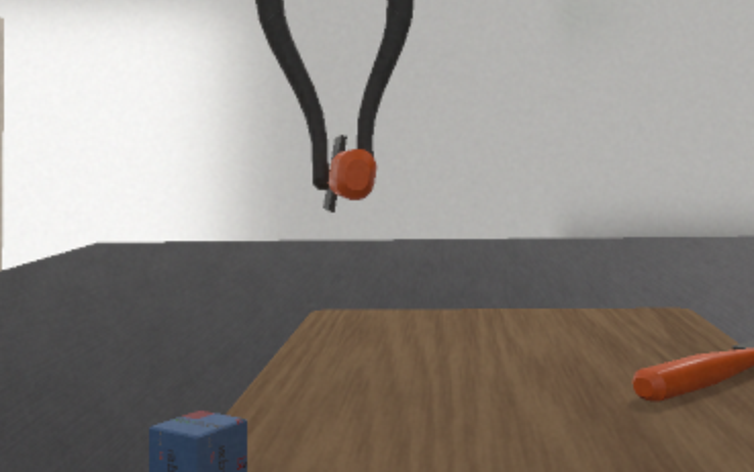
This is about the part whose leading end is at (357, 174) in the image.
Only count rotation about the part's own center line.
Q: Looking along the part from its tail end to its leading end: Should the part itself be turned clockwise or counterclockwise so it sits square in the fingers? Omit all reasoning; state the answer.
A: Clockwise

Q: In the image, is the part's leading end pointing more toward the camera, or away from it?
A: Toward

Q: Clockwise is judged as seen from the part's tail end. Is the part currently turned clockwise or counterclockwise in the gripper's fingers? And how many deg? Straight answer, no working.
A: Counterclockwise, 10°

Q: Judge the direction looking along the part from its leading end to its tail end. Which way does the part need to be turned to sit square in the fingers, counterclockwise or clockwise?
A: Counterclockwise
